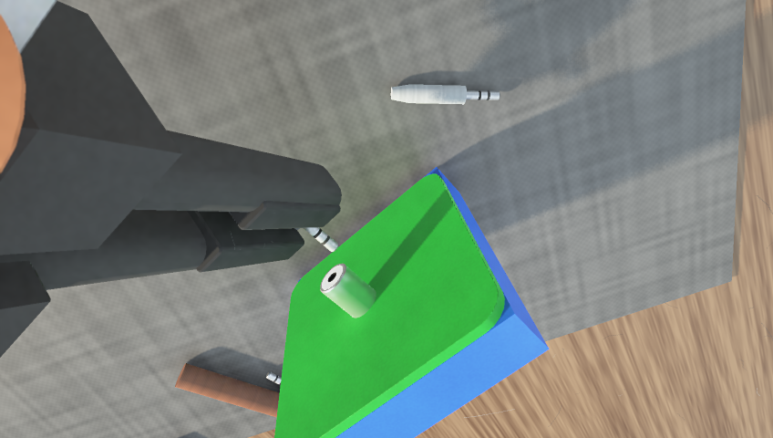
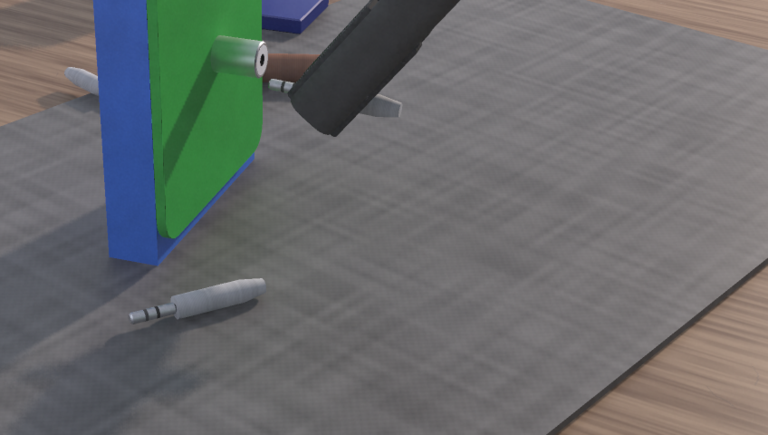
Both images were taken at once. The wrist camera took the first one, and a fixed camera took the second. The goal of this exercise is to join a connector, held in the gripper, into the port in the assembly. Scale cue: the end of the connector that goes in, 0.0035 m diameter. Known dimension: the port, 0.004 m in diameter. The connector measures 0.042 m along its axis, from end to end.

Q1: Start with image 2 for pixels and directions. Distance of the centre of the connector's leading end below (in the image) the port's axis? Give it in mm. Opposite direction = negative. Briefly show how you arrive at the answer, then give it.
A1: Leading end at (269, 83), port at (262, 60)
Gap along the axis ≈ 4.8 mm
Pushed straight in, it lands at (255, 81)
Its miss has a component of 22.4 px toward the bottom of the picture
Scale that way ≈ 3.2 px/mm
Offset = 22.4 / 3.2 = 7.0 mm
Answer: 7.0
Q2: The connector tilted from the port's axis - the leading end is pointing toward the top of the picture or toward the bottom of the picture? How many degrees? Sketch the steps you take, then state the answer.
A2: Leading end at (269, 83)
30 mm back along its center line: (362, 102)
If it were straight, that would be at (361, 97)
The difference has a component of 5.3 px toward the bottom of the picture
At about 3.26 px/mm, that's 5.3 / 3.26 = 1.6 mm
Its rear end leans asin(1.6 / 30) = 3° that way, so its leading end points toward the top of the picture
Answer: 3° up
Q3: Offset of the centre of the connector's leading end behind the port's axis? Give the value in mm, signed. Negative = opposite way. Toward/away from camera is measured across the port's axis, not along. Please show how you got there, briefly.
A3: Image 2: leading end at (269, 83), port at (262, 60)
Image 1: leading end at (335, 248), port at (332, 277)
Let g be the gap along the axis, d the offset away from image 2's camera, and s the offset downward in image 2
s ≈ 7.0 mm
In image 2 it looks 3.2 mm out along the axis: 0.94 g + 0.33 d = 3.2
In image 1 it looks -7.8 mm across the axis (down is positive): 0.65 d - 0.76 s = -7.8
Solving: g = 4.7 mm, d = -3.8 mm
Answer: -3.8
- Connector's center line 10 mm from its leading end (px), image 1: (313, 229)
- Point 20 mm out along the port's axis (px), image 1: (286, 239)
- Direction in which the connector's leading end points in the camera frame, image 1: [0.69, 0.64, 0.34]
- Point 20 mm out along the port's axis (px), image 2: (322, 68)
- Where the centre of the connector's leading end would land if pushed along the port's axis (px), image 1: (345, 257)
